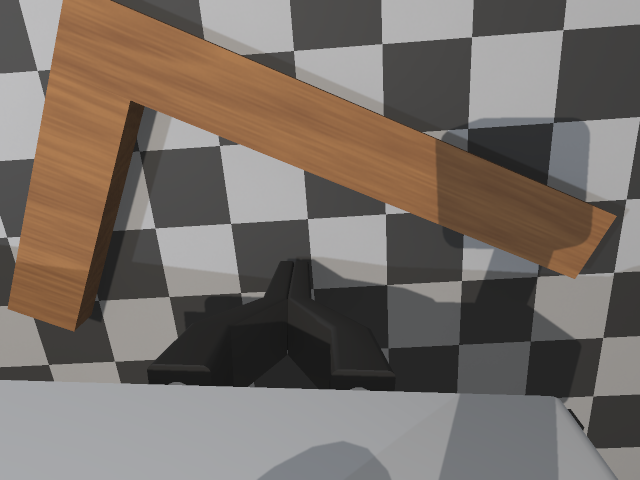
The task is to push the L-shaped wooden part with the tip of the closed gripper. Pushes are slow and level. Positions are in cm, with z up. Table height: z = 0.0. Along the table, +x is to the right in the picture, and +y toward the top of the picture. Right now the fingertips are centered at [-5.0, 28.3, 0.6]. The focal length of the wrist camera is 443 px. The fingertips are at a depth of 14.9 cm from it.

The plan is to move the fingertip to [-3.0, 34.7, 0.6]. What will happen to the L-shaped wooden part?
It slides, and turns counterclockwise by about 20° (seen from above).
